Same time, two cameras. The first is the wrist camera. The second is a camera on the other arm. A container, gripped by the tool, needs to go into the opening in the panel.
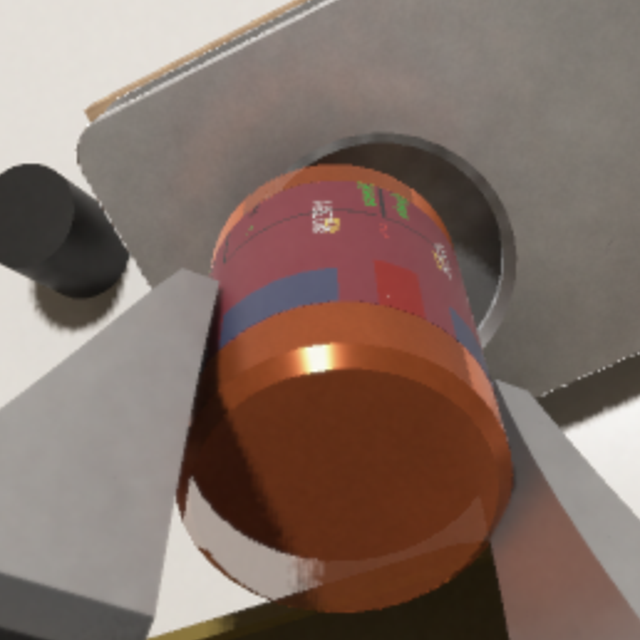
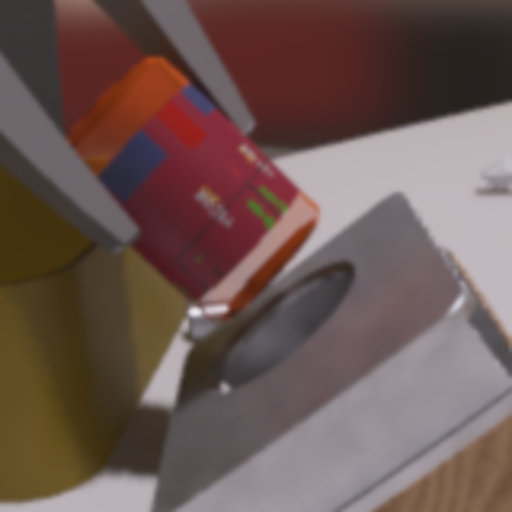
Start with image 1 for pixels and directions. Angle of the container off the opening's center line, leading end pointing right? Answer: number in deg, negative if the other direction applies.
1
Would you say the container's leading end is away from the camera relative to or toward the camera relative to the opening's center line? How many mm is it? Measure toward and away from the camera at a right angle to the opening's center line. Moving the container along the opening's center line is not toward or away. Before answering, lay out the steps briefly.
Image 1: leading end at [334, 275], opening at [380, 271]
Image 2: leading end at [270, 268], opening at [279, 324]
Let g be the gap along the axis, d the offset away from image 1's camera, and s the offset to the right in image 1
s ≈ -7.9 mm
In image 1 it looks -0.8 mm out along the axis: 0.31 g + 0.95 d + 0.06 s = -0.8
In image 2 it looks 12.4 mm out along the axis: 0.96 g + 0.15 d - 0.24 s = 12.4
Solving: g = 11.6 mm, d = -4.1 mm
So: 4.1 mm toward
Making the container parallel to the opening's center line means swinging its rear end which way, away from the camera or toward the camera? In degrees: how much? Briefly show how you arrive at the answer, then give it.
Leading end at [334, 275]
50 mm back along its center line: [343, 454]
If it were straight, that would be at [343, 403]
The difference has a component of 52.1 px away from the camera
At about 7.25 px/mm, that's 52.1 / 7.25 = 7.2 mm
Its rear end leans asin(7.2 / 50) = 8° that way, so its leading end points toward the camera
So: 8° toward
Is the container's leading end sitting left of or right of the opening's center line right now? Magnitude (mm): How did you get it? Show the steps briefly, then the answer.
Leading end at [334, 275], opening at [380, 271]
Gap along the axis ≈ 11.6 mm
Pushed straight in, it lands at [333, 255]
Its miss has a component of 44.6 px left
Scale that way ≈ 5.65 px/mm
Offset = 44.6 / 5.65 = 7.9 mm
So: 7.9 mm left
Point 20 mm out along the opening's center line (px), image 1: [388, 309]
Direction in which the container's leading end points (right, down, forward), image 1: [-0.04, -0.52, 0.85]
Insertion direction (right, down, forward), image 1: [-0.05, -0.39, 0.92]
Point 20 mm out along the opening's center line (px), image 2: [229, 266]
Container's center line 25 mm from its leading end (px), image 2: [199, 202]
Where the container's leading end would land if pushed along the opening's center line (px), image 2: [297, 301]
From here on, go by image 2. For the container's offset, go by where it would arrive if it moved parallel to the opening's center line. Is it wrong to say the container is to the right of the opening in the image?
No
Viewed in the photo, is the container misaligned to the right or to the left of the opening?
Right
